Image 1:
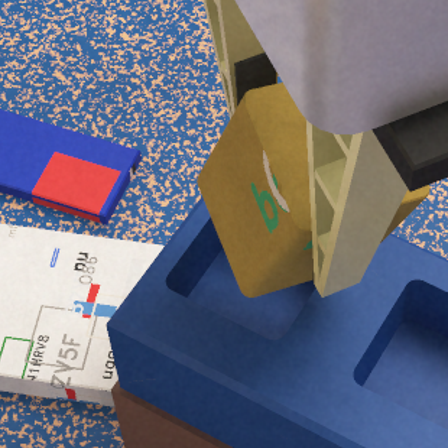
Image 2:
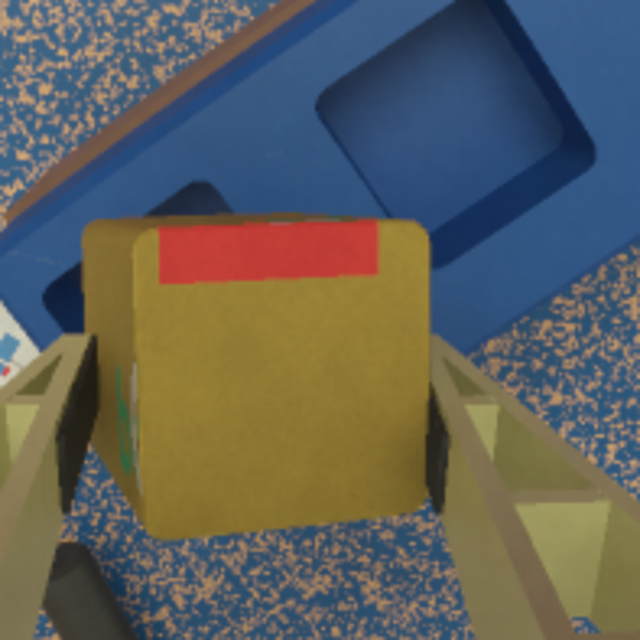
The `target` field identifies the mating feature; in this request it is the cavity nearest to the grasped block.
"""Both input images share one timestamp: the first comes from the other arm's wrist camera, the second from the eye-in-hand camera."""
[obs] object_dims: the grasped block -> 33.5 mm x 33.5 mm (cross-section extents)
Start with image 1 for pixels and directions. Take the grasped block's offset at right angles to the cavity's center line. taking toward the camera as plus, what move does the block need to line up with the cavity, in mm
-1.9 mm
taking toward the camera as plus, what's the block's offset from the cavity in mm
+1.9 mm
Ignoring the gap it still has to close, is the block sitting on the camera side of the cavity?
Yes
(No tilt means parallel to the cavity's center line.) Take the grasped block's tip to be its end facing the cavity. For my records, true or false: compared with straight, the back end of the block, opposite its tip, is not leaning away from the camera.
True
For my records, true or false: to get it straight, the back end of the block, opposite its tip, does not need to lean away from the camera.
False
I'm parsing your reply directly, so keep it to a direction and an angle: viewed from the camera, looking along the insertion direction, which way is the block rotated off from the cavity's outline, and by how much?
clockwise 36°
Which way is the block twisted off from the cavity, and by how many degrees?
Clockwise, 36°
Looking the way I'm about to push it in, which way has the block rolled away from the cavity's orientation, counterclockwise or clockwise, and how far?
Clockwise, 36°.
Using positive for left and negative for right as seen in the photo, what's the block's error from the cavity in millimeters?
-6.7 mm
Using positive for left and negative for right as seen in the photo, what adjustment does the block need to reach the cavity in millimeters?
+6.7 mm
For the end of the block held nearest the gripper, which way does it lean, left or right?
right
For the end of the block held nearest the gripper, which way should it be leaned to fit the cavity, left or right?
left
